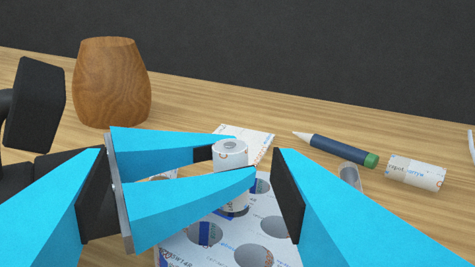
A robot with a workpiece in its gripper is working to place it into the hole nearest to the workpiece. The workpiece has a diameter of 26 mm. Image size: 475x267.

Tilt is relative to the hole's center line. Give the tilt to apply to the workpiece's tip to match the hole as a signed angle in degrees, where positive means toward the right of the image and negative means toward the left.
-7°

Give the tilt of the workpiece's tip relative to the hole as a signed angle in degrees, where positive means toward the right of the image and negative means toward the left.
+7°
